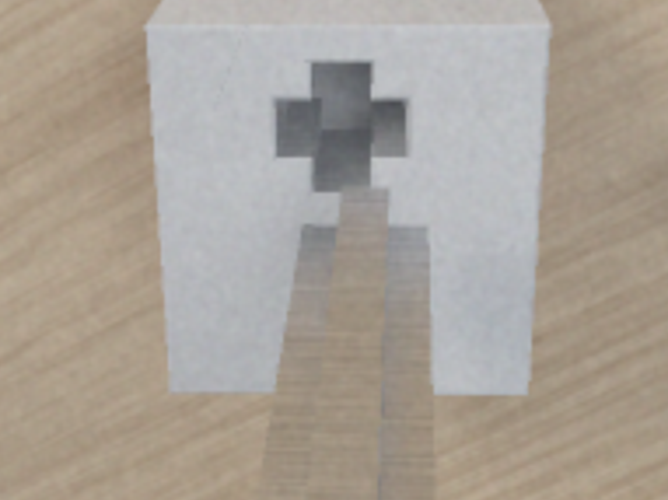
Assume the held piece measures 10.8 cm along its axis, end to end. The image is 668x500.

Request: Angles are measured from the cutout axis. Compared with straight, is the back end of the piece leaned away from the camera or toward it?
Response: Away from the camera

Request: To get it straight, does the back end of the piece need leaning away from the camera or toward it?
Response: Toward the camera

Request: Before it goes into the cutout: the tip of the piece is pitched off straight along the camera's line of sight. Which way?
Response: Toward the lens

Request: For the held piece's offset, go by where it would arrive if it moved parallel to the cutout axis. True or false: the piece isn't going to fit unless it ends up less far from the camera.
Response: True

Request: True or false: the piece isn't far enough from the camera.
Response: False

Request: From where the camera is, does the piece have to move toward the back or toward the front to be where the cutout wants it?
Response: front

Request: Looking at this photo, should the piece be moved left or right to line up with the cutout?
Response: It should be moved left.

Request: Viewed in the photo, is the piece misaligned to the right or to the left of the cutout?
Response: Right
